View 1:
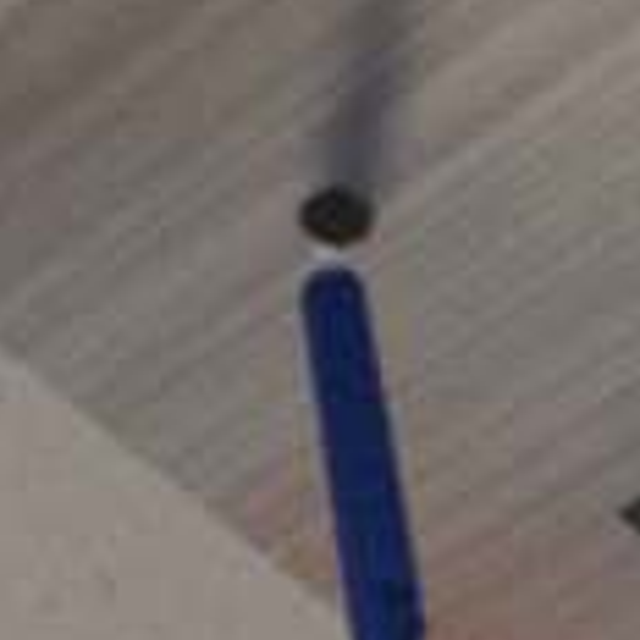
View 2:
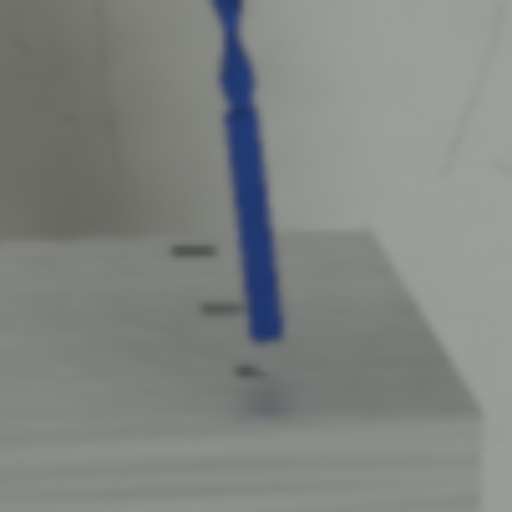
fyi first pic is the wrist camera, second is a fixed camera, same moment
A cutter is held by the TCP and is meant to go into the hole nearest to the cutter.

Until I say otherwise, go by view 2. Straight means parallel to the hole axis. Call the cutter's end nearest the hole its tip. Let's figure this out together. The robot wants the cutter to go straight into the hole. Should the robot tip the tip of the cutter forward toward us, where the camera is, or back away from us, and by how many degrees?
Back away from us, 4 degrees.

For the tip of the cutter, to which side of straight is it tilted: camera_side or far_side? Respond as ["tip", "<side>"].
["tip", "camera_side"]

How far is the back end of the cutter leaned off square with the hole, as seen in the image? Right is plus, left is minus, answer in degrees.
-7°

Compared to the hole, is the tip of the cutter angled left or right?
Right.

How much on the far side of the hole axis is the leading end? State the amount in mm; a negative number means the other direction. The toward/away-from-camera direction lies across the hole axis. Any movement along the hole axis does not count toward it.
1.8

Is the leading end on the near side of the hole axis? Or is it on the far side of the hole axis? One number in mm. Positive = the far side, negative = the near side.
1.8

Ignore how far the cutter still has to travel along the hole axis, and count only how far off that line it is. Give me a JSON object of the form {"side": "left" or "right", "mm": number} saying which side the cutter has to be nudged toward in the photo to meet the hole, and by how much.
{"side": "left", "mm": 1.5}

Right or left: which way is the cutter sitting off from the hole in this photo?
right
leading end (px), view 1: [332, 289]
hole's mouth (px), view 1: [336, 223]
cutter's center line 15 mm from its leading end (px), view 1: [364, 483]
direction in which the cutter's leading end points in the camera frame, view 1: [-0.11, -0.56, 0.82]
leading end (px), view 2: [267, 340]
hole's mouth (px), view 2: [252, 371]
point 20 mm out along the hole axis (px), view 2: [253, 169]
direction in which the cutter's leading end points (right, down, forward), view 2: [0.15, 0.94, 0.31]
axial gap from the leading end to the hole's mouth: 2.7 mm
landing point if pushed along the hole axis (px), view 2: [267, 366]
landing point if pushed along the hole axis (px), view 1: [333, 257]
